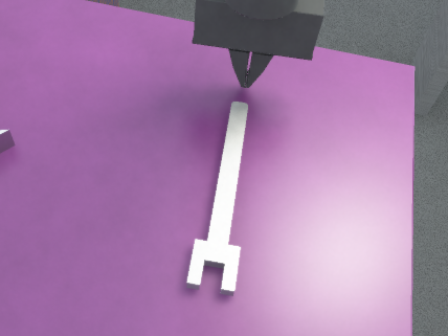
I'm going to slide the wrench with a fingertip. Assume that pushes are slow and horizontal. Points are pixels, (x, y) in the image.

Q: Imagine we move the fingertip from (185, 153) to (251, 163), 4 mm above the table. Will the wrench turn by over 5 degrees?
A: Yes.
